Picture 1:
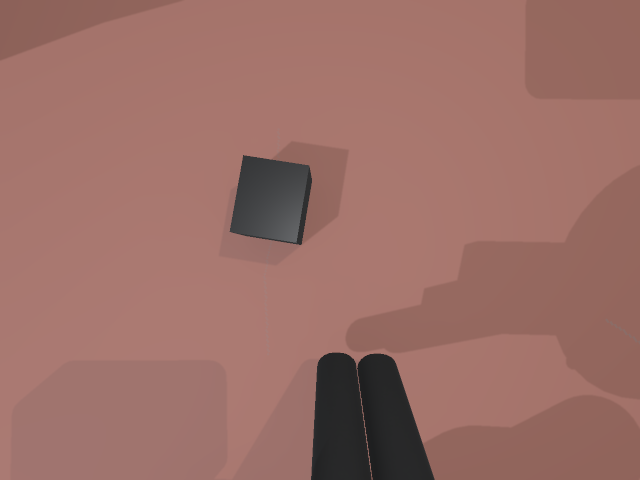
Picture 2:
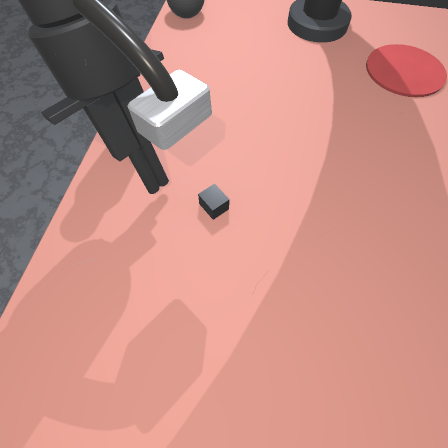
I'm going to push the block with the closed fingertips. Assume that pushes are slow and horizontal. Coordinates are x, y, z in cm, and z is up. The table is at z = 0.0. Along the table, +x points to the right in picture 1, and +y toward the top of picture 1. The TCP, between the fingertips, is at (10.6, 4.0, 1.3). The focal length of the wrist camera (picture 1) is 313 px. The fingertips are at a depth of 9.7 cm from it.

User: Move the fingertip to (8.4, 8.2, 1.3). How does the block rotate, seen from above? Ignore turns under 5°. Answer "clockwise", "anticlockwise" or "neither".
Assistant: neither
